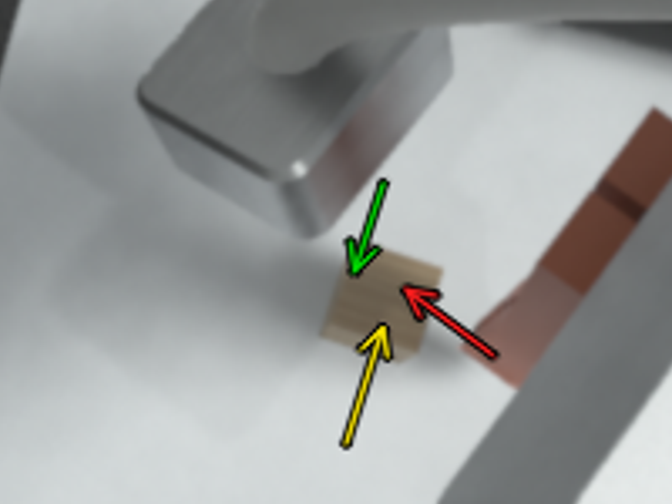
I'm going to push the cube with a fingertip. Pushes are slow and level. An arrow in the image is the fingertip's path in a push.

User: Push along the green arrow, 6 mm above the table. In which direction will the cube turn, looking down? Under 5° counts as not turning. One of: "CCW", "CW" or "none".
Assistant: CCW
